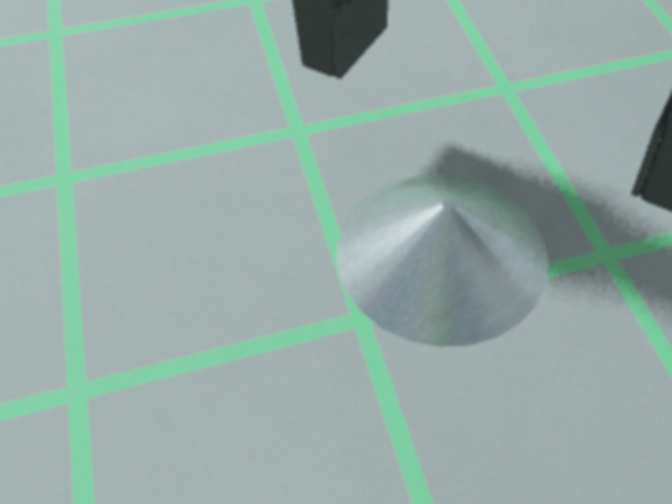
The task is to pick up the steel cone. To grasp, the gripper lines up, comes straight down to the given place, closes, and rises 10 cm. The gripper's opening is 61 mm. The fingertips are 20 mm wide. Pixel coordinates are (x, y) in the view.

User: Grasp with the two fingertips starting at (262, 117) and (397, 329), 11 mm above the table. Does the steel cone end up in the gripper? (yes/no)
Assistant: no
